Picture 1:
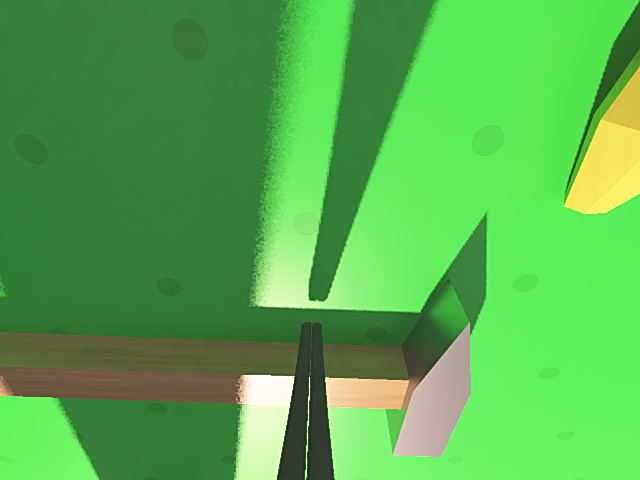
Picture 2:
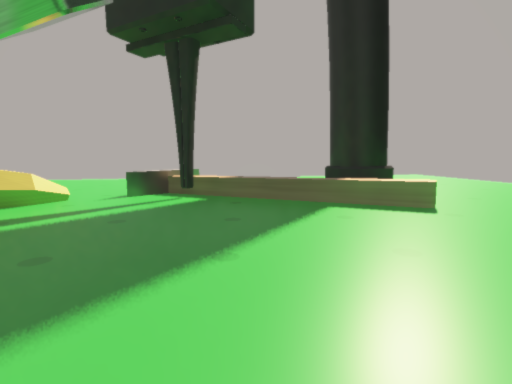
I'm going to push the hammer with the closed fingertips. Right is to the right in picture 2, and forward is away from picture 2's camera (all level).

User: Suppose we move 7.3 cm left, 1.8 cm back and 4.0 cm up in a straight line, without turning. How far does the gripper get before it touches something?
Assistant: All the way
